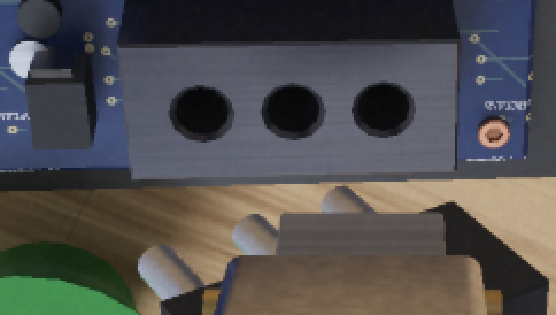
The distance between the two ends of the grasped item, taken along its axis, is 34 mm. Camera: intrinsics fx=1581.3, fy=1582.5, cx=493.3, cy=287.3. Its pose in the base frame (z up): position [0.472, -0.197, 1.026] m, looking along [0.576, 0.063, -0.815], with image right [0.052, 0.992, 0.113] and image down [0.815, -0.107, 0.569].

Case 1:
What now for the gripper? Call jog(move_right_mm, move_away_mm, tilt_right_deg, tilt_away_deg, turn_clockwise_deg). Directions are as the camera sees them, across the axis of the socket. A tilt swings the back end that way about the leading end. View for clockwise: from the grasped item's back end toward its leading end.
jog(5.3, -1.1, -29, 0, 0)
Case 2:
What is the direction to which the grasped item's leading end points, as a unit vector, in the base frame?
[-0.07, -0.48, -0.87]
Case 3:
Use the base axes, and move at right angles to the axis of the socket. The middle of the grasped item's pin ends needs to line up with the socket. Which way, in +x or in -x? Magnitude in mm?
-x, 0.4 mm
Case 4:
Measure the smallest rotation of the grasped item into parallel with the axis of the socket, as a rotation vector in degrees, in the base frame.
[29, -4, 0]
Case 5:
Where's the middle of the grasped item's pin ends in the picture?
(250, 231)
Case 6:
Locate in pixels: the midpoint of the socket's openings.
(293, 112)
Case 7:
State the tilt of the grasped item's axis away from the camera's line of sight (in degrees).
42.3 deg
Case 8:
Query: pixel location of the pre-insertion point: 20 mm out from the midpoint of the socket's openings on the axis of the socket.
(294, 190)
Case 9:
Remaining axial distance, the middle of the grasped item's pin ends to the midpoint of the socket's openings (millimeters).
27.7 mm
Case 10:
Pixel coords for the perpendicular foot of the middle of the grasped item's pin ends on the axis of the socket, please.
(295, 224)
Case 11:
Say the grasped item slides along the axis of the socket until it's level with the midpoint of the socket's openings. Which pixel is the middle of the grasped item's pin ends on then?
(252, 118)
